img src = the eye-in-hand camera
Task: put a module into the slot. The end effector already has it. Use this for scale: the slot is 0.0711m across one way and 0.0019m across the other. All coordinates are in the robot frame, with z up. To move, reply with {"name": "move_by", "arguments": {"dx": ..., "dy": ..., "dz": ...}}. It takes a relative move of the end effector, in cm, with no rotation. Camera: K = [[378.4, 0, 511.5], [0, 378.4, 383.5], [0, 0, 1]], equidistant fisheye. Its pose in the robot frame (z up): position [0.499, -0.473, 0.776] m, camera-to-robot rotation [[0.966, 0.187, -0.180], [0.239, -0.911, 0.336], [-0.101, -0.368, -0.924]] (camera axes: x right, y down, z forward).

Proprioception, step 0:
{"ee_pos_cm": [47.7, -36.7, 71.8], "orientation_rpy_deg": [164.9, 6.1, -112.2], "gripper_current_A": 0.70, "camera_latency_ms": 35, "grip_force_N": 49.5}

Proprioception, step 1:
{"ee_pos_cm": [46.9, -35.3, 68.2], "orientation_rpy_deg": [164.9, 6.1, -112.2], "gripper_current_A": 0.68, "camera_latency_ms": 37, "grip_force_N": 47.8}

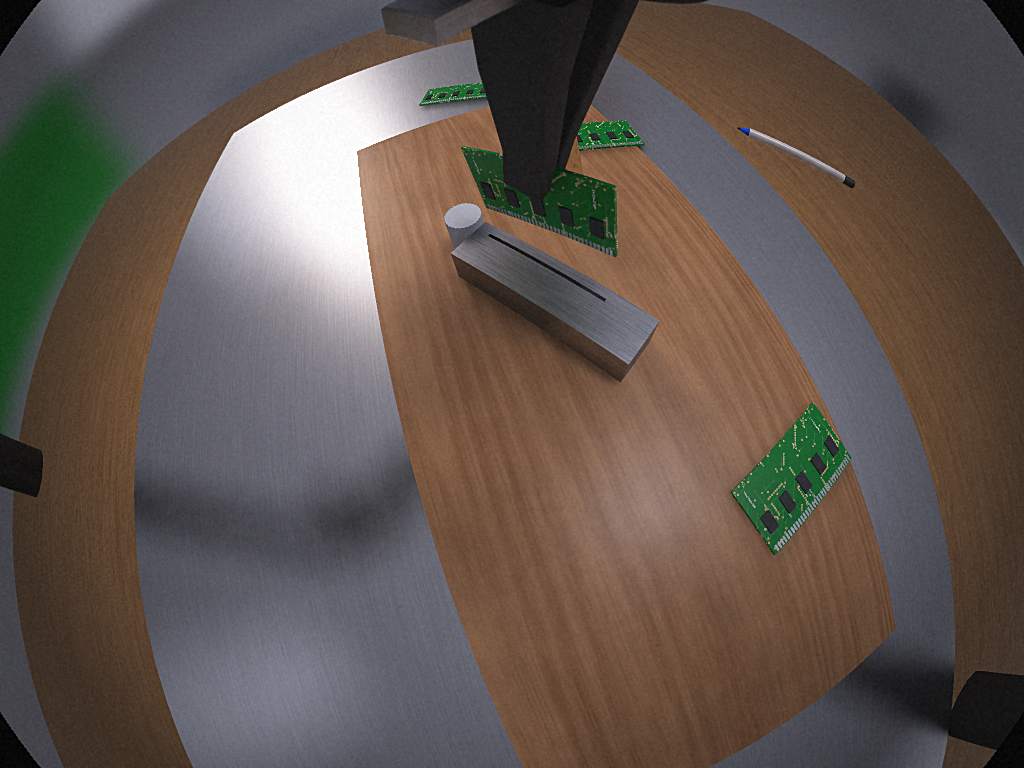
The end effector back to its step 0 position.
{"name": "move_by", "arguments": {"dx": 0.8, "dy": -1.4, "dz": 3.6}}

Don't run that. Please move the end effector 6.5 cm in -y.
{"name": "move_by", "arguments": {"dx": 0.0, "dy": -6.5, "dz": 0.0}}
